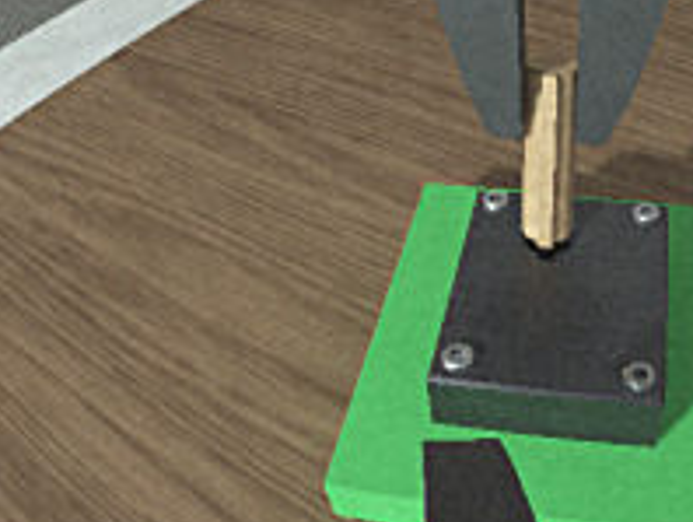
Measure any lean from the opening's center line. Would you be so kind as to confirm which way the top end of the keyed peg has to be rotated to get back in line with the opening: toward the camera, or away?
Toward
